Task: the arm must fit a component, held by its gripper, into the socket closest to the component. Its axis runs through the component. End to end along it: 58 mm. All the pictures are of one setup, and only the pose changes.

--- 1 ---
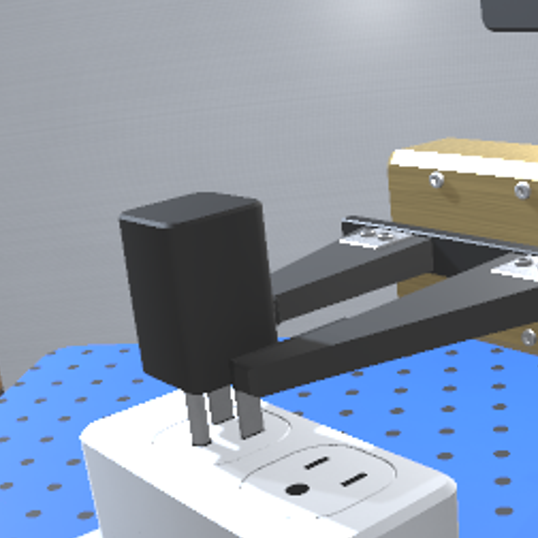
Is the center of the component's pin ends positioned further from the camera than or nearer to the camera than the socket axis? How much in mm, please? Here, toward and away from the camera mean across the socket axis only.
0 mm
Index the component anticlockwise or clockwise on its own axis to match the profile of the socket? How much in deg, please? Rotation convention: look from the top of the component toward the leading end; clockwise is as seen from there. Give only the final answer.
0°

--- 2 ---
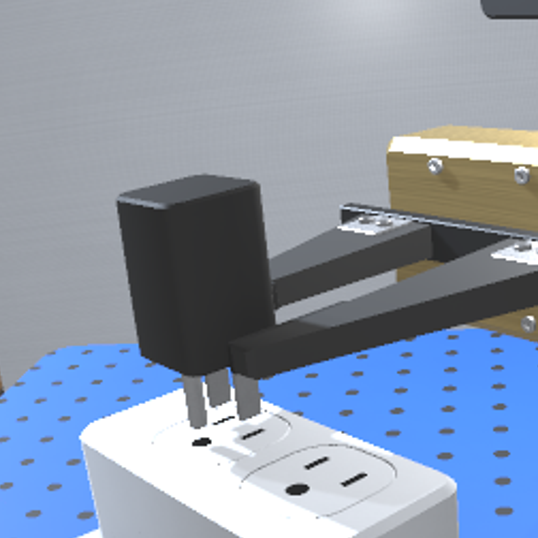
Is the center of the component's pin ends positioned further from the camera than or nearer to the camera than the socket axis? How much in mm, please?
0 mm
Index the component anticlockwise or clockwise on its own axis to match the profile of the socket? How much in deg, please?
0°
